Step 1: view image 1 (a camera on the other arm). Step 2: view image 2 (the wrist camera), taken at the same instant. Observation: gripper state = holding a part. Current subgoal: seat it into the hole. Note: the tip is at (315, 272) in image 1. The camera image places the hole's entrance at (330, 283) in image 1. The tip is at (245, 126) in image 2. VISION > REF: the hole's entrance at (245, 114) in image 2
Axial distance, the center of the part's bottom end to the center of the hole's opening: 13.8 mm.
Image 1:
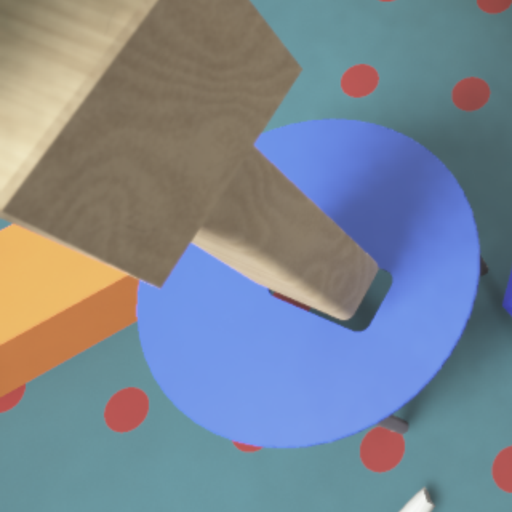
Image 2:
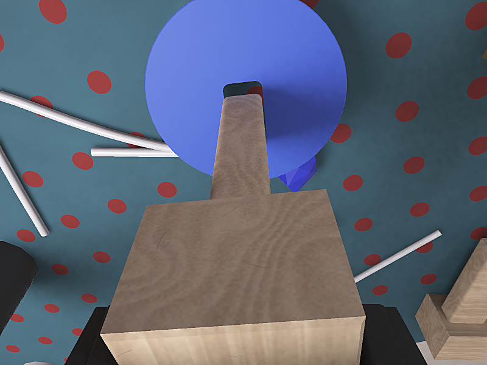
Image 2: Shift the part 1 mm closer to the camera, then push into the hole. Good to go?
Yes. It's already straight, so go ahead.
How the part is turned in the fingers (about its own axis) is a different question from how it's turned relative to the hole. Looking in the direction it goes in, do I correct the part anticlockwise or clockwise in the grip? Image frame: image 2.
clockwise
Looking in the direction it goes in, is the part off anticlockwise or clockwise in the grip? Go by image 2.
anticlockwise
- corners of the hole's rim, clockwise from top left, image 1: (298, 233), (397, 274), (364, 336), (263, 292)
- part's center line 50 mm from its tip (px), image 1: (238, 213)
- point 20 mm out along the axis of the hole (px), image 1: (305, 264)
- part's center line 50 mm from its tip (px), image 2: (245, 178)
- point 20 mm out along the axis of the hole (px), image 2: (245, 130)
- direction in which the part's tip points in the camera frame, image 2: [0.00, -0.58, 0.81]
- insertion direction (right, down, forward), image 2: [0.00, -0.58, 0.81]
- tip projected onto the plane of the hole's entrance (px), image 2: (245, 115)
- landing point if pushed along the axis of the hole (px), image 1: (332, 284)
